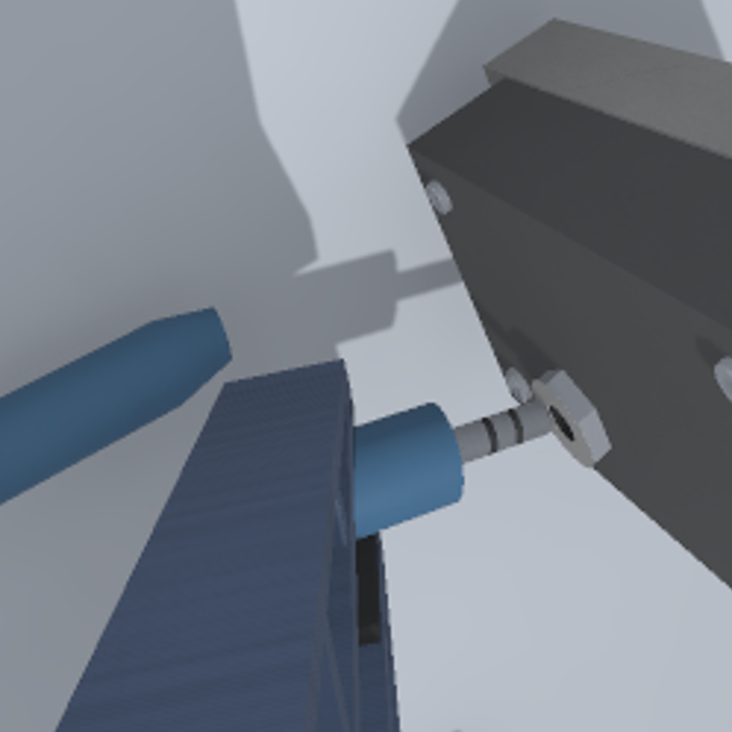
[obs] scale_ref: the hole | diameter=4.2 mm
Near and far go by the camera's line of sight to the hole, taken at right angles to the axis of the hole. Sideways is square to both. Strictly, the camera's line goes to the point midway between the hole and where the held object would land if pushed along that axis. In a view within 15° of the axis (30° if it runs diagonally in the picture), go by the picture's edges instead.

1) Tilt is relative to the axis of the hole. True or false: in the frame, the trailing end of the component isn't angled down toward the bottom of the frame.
True
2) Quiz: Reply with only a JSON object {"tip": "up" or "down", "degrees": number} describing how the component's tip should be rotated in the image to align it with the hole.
{"tip": "up", "degrees": 17}
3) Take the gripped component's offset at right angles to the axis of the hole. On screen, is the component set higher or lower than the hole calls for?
higher
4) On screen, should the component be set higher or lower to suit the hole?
lower
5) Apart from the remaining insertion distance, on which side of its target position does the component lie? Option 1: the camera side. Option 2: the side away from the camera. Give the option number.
2
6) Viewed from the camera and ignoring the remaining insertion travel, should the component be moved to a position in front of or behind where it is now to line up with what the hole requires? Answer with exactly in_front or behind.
in_front
